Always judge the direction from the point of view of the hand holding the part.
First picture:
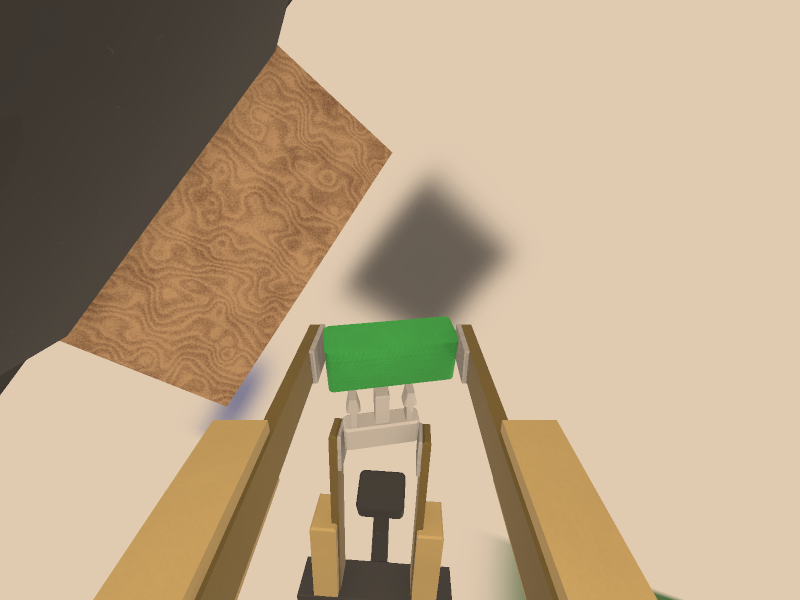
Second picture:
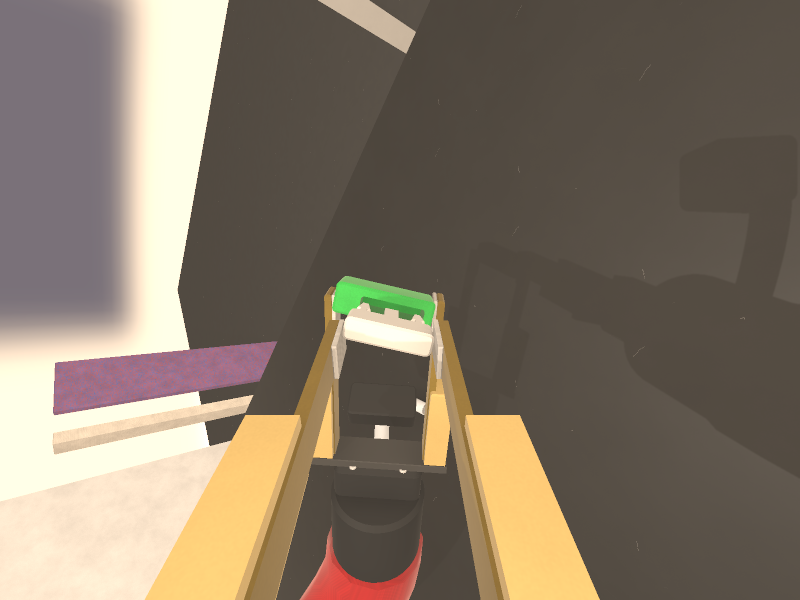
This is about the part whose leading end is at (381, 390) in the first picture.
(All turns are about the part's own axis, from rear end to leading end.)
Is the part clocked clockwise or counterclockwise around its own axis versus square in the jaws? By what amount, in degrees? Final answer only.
Clockwise, 13°
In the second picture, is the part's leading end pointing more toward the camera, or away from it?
Away
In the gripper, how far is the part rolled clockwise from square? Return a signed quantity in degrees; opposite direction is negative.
13
